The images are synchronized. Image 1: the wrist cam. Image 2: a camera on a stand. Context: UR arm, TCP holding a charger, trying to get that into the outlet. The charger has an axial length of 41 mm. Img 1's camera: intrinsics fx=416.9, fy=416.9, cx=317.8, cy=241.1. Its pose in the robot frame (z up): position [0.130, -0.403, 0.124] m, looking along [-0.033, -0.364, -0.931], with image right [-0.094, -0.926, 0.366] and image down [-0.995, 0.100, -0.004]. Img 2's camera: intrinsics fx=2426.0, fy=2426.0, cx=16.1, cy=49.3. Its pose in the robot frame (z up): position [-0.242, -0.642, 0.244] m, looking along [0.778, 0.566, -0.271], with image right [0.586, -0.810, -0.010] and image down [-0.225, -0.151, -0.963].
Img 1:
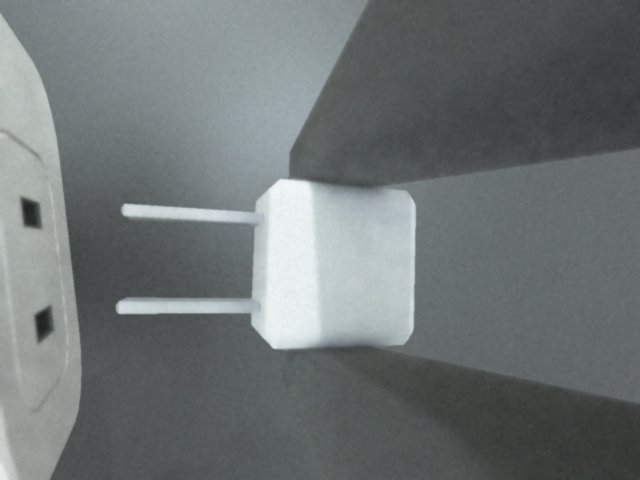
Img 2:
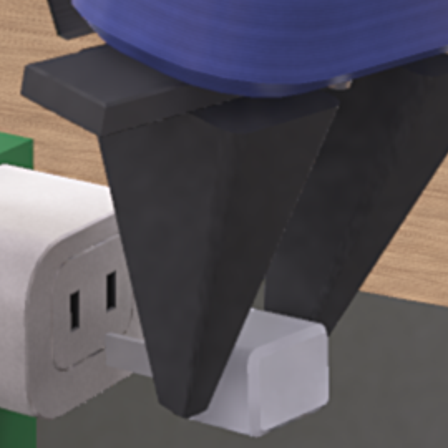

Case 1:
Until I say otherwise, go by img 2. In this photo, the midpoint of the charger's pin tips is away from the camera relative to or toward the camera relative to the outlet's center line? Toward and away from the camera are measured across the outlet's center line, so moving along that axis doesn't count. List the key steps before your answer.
Img 2: leading end at (128, 340), outlet at (93, 301)
Img 1: leading end at (122, 258), outlet at (38, 268)
Let g be the gap along the axis, d the offset away from img 2's camera, and s the offset downward in img 2
s ≈ 5.7 mm
In img 2 it looks 8.6 mm out along the axis: 0.85 g + 0.52 d = 8.6
In img 1 it looks -0.2 mm across the axis (down is positive): -0.91 d + 0.41 s = -0.2
Solving: g = 8.4 mm, d = 2.8 mm
Final answer: Away
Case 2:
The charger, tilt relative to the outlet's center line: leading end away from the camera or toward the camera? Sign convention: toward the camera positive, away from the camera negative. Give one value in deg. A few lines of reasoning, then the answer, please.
If it were straight, the charger would be seen about 60° from end-on
It's seen about 50° from end-on
Its back end leans 60 - 50 = 10° toward the camera, so its leading end points away from the camera
Final answer: -10
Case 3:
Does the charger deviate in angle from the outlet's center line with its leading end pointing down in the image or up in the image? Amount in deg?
Down, 1 degree
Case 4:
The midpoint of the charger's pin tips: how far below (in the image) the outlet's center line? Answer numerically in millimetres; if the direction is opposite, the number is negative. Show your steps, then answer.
Leading end at (128, 340), outlet at (93, 301)
Gap along the axis ≈ 8.4 mm
Pushed straight in, it lands at (93, 331)
Its miss has a component of 28.8 px down in the image
Scale that way ≈ 5.09 px/mm
Offset = 28.8 / 5.09 = 5.7 mm
Final answer: +5.7
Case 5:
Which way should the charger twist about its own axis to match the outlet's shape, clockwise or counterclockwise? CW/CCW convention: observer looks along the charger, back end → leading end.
Counterclockwise
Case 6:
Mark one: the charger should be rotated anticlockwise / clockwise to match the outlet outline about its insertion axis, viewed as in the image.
anticlockwise
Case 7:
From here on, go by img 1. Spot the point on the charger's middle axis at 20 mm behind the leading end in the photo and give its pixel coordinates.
(267, 262)
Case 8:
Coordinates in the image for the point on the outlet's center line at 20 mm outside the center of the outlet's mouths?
(214, 250)
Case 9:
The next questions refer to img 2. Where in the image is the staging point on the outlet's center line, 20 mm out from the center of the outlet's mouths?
(179, 323)
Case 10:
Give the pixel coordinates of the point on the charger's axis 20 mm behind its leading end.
(207, 359)
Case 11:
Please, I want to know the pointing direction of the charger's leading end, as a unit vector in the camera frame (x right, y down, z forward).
[-0.71, -0.10, 0.69]
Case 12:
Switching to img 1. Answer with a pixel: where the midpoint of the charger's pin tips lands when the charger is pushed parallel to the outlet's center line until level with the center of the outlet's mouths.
(51, 265)
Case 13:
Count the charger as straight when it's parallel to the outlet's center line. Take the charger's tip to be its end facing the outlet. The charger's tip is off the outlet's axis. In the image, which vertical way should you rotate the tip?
Down
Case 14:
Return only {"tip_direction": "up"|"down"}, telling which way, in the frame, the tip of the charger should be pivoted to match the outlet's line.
{"tip_direction": "down"}
